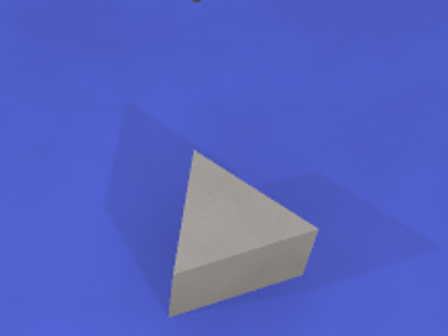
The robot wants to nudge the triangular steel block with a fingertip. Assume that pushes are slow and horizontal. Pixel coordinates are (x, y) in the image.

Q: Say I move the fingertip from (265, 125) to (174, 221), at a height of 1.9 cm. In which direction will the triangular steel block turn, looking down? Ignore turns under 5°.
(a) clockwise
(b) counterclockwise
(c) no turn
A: b
